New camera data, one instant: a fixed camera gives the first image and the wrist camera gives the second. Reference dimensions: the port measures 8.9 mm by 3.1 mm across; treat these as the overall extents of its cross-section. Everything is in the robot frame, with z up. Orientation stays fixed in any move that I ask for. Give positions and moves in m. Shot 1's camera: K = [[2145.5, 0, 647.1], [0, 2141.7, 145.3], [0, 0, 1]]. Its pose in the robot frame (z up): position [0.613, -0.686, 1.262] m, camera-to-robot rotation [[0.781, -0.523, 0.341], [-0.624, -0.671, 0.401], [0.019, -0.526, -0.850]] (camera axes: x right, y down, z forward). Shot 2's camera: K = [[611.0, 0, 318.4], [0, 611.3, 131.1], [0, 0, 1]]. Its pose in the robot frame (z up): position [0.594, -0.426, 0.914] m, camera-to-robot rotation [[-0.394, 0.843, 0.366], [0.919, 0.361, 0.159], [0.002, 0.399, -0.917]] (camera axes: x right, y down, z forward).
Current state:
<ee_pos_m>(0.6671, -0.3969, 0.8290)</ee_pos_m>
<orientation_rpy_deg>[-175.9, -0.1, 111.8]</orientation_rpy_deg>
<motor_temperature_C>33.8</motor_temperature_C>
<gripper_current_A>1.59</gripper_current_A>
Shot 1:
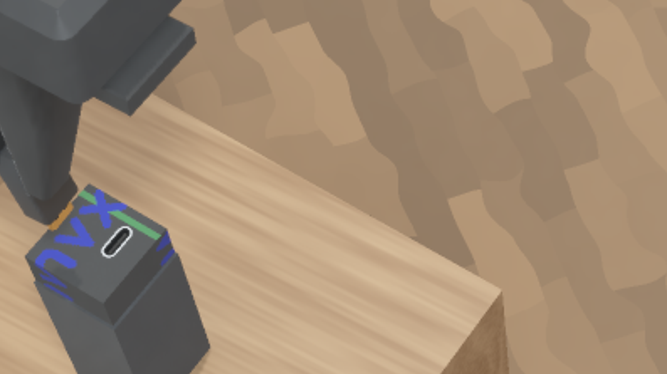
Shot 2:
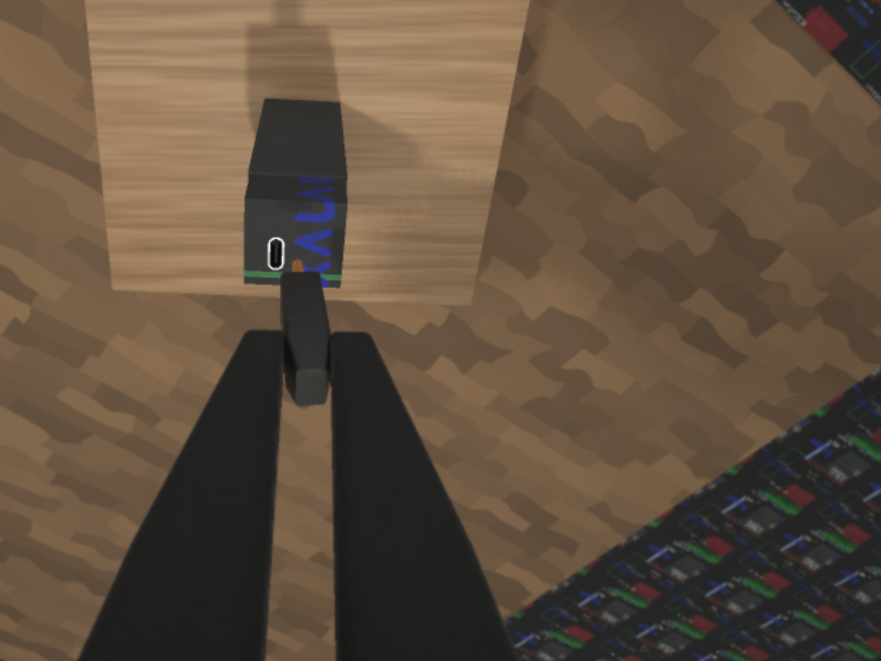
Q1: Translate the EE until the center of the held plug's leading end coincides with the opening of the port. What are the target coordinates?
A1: (0.6770, -0.3993, 0.8092)
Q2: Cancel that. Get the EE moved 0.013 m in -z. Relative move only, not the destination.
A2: (0.0000, 0.0000, -0.0130)
